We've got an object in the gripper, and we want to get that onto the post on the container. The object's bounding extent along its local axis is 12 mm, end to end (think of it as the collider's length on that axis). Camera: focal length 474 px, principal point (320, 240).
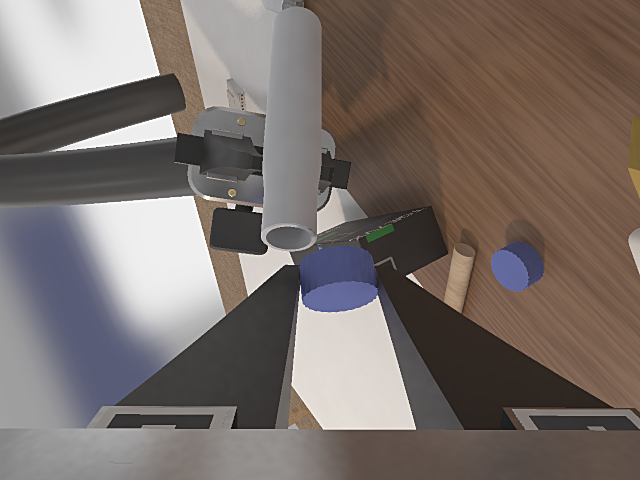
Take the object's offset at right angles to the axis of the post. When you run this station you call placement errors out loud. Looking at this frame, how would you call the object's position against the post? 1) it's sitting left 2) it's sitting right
2

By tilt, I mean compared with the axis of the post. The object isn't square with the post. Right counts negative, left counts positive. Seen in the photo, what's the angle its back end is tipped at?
-6.3°

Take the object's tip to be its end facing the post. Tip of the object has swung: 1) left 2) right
1
